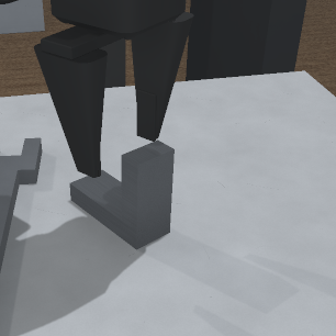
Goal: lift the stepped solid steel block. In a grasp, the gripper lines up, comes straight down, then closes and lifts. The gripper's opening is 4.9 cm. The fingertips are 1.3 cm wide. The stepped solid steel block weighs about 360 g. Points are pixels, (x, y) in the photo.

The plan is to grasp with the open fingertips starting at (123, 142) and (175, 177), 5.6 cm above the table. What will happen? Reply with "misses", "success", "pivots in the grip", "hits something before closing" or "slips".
success
